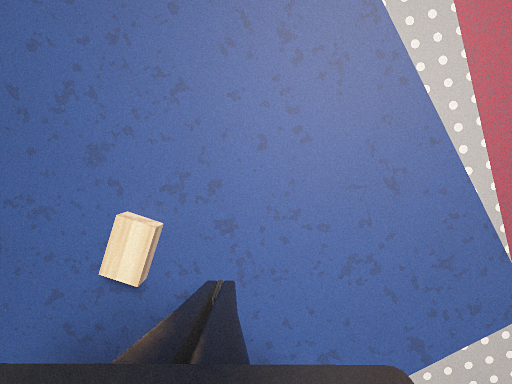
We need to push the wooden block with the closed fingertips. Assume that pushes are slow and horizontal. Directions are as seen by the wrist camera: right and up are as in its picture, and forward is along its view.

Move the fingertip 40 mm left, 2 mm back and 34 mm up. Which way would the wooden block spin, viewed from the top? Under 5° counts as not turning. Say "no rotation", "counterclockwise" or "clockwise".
counterclockwise
